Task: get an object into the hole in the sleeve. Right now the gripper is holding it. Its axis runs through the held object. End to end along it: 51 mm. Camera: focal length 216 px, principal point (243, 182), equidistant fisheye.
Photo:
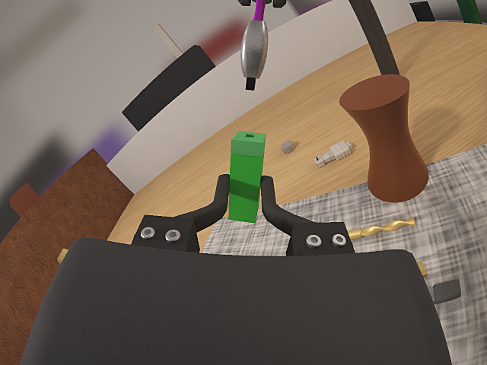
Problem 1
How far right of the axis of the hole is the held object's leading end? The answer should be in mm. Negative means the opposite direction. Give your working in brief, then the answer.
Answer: Tip at (250, 90), hole at (249, 135)
Gap along the axis ≈ 19.2 mm
Pushed straight in, it lands at (247, 135)
Its miss has a component of 2.7 px left
Scale that way ≈ 2.37 px/mm
Offset = 2.7 / 2.37 = 1.1 mm
Answer: -1.1
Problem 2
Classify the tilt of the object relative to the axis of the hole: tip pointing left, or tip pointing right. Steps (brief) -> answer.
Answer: Tip at (250, 90)
30 mm back along its center line: (258, 20)
If it were straight, that would be at (254, 20)
The difference has a component of 4.0 px right
At about 2.53 px/mm, that's 4.0 / 2.53 = 1.6 mm
Its rear end leans asin(1.6 / 30) = 3° that way, so its tip points left
Answer: Left
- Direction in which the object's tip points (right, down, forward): [-0.11, 0.89, 0.44]
